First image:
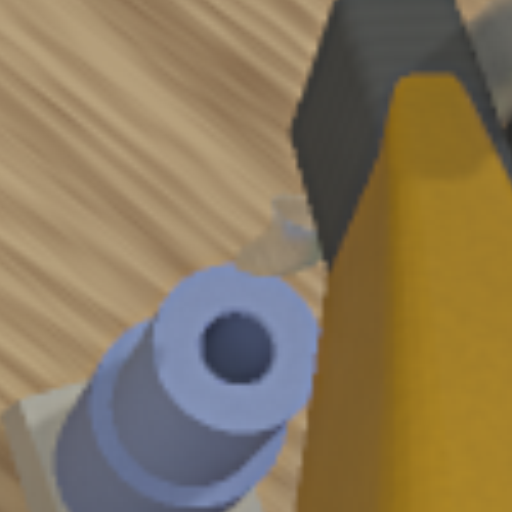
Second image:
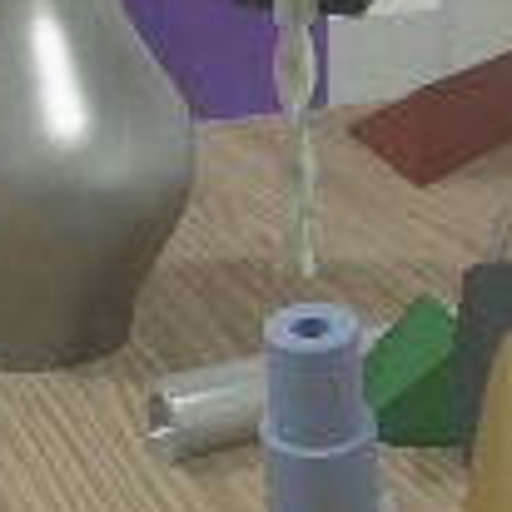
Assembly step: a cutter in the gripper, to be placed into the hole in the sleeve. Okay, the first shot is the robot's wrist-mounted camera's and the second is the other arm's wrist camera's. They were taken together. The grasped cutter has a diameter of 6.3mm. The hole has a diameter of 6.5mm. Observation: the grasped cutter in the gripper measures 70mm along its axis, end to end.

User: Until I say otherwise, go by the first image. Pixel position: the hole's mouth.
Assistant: (238, 347)

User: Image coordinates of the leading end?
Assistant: (267, 251)

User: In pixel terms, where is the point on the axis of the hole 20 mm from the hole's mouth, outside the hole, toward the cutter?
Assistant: (302, 265)

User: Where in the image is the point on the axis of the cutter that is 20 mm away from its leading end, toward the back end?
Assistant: (344, 190)

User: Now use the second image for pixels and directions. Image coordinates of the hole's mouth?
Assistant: (311, 326)

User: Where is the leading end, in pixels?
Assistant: (294, 272)

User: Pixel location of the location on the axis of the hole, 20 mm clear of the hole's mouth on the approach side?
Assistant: (303, 213)

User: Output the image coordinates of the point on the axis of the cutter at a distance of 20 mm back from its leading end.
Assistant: (294, 147)

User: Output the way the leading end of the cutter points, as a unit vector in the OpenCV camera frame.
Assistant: [0.01, 0.94, 0.34]

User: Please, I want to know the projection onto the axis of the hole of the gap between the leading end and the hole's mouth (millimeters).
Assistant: 11.8

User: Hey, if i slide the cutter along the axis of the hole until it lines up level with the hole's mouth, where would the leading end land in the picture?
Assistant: (298, 339)

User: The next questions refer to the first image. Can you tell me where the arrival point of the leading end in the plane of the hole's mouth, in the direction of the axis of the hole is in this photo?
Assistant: (232, 300)

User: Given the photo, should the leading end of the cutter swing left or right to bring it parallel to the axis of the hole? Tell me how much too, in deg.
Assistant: 0 degrees

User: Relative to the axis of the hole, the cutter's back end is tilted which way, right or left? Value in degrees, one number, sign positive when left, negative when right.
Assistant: 0

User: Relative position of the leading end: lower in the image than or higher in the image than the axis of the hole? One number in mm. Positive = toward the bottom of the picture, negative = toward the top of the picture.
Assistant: -4.3

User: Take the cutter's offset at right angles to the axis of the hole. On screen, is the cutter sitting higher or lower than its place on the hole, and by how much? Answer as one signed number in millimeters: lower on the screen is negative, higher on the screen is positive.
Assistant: +4.3 mm

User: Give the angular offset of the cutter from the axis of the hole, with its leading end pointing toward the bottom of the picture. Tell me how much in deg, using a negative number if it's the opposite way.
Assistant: -8
